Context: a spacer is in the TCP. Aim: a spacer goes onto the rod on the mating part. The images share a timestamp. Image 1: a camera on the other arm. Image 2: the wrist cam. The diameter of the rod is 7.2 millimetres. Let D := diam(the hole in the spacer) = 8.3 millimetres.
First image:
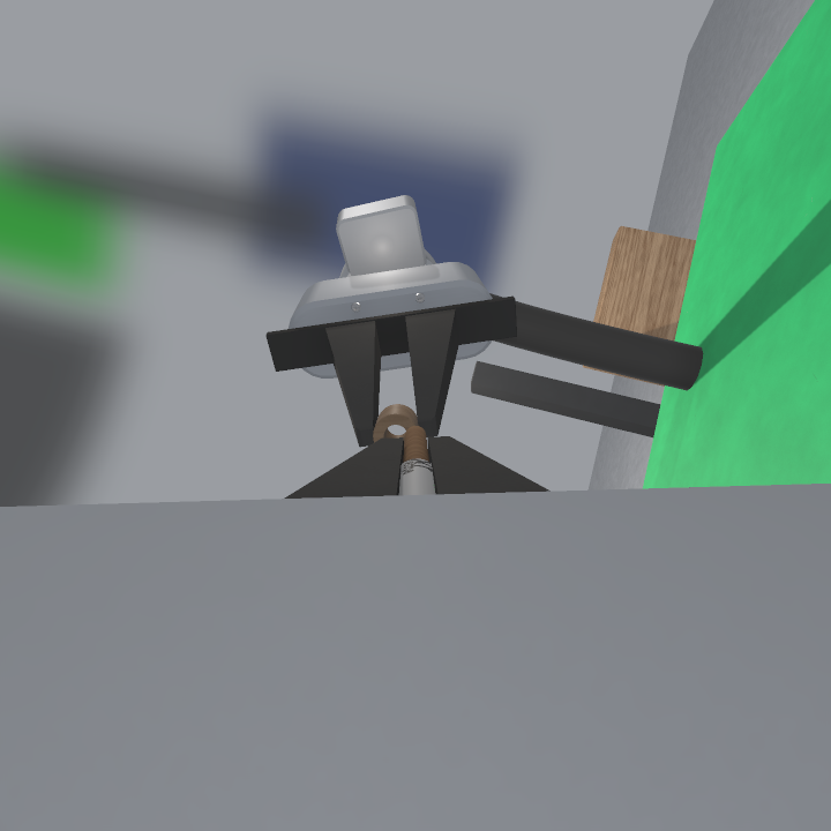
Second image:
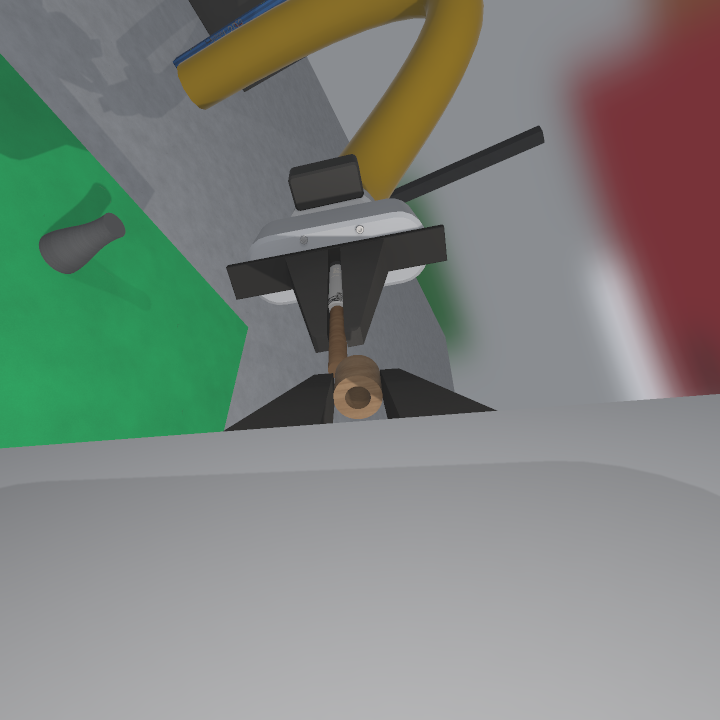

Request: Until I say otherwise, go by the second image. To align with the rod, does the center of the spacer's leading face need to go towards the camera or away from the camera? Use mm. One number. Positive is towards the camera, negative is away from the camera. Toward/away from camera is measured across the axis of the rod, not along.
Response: -0.3

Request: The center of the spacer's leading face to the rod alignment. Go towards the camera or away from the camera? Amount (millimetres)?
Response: 0.3 mm away

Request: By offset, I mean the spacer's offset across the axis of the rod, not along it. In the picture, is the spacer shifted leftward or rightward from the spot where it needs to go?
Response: It's shifted rightward.

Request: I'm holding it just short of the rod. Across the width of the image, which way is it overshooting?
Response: To the right.

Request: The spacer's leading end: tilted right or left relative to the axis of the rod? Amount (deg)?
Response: 2° right

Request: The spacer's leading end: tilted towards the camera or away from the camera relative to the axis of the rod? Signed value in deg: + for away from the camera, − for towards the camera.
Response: 4

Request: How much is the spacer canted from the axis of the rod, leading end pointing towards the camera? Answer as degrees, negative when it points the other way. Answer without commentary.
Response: -4
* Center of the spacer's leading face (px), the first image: (395, 436)
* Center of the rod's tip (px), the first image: (415, 436)
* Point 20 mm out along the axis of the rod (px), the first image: (415, 425)
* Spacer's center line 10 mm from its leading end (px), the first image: (397, 429)
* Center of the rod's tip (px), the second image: (337, 370)
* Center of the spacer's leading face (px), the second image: (357, 375)
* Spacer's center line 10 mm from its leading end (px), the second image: (357, 388)
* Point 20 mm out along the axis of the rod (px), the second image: (338, 400)
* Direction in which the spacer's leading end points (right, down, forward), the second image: [-0.01, -0.41, 0.91]
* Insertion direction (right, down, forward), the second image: [-0.04, -0.47, 0.88]
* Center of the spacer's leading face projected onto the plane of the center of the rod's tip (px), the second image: (357, 368)
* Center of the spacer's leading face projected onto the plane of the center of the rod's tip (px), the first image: (395, 439)
